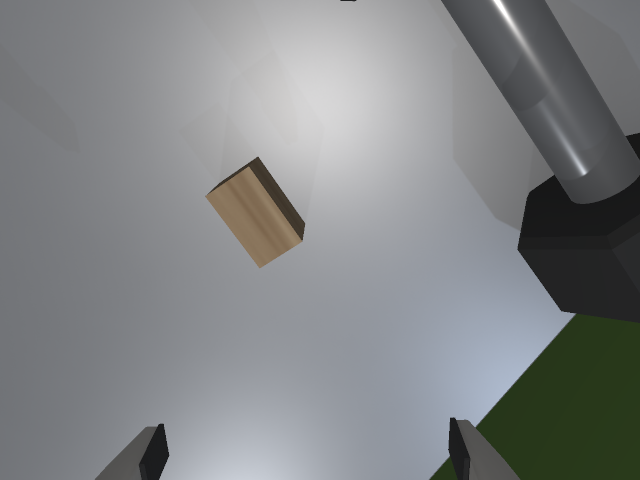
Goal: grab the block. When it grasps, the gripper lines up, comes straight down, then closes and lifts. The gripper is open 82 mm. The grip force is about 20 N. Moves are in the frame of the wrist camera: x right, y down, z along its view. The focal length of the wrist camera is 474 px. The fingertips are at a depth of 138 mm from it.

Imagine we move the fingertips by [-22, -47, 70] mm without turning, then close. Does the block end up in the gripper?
No.

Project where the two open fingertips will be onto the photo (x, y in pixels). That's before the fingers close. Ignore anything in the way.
[167, 266] and [353, 260]

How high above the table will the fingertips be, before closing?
5 mm
